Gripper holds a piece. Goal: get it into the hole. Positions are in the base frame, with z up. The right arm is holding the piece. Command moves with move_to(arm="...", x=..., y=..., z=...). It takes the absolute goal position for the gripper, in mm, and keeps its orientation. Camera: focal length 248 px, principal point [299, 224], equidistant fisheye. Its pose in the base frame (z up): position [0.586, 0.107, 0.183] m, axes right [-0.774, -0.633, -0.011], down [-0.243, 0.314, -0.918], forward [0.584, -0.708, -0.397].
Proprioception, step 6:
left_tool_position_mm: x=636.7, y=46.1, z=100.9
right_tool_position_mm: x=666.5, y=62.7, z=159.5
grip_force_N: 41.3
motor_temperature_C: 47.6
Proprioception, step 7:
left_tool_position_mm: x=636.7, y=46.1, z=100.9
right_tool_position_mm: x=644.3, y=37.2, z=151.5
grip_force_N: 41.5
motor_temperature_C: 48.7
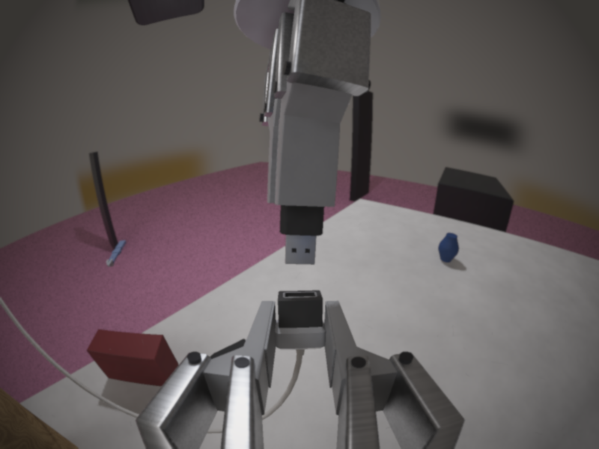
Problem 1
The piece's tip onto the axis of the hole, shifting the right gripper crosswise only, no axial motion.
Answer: move_to(arm="right", x=644.3, y=37.2, z=151.5)
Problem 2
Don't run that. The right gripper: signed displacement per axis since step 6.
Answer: x=-22.2, y=-25.5, z=-8.0
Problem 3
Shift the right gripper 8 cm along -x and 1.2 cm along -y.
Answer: move_to(arm="right", x=564.3, y=25.2, z=151.5)
